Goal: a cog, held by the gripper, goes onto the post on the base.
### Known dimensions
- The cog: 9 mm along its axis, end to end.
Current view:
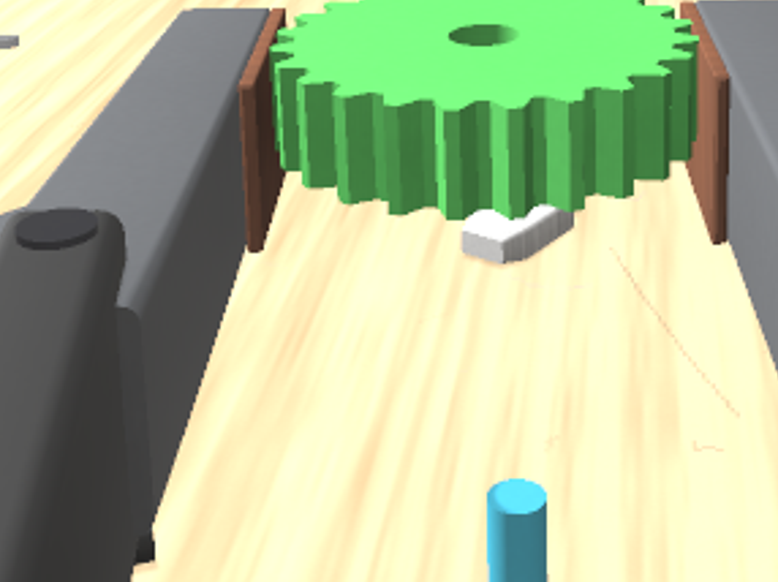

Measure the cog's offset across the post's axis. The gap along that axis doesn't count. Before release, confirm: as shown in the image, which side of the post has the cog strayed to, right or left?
Left
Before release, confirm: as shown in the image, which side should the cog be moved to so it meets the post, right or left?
Right
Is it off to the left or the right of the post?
left
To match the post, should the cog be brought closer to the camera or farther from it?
Farther
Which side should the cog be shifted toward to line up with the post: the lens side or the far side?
the far side
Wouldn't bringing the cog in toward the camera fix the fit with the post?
No
